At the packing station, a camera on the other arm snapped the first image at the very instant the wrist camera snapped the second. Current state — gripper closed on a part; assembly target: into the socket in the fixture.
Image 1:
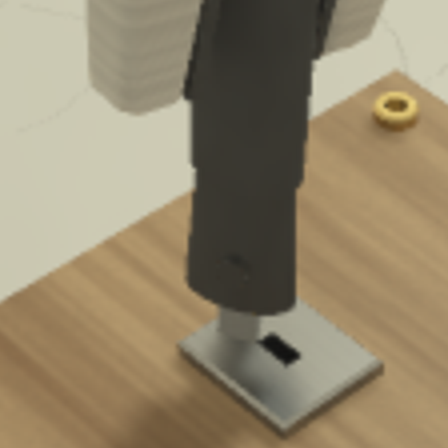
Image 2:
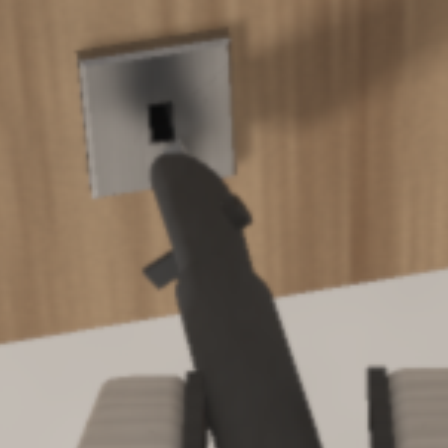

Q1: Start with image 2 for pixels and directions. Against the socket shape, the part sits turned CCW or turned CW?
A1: CCW
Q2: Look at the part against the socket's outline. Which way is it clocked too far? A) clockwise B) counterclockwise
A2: B
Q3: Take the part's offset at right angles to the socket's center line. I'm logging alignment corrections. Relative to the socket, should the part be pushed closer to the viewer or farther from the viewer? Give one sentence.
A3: It should be pushed closer to the viewer.
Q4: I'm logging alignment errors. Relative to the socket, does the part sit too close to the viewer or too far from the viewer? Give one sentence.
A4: It sits too far from the viewer.
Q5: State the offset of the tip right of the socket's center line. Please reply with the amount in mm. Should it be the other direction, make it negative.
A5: 1
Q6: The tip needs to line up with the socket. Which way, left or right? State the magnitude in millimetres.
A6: 1 mm left
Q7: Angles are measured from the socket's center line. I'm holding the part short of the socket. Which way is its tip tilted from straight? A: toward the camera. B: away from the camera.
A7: B
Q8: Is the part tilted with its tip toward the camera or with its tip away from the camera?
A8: It's tilted 6° with its tip away from the camera.
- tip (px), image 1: (238, 332)
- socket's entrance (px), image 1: (279, 349)
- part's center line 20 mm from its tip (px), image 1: (247, 160)
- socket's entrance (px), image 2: (161, 122)
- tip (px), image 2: (183, 158)
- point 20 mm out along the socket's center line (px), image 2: (210, 289)
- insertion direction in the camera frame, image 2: [-0.17, -0.54, 0.82]
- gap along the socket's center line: 0 mm
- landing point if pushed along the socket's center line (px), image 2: (182, 155)
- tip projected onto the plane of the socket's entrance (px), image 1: (238, 335)
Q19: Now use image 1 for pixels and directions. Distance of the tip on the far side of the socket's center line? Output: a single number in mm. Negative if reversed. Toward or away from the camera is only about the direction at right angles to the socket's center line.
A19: 2
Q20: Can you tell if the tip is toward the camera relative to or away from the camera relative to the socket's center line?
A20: away
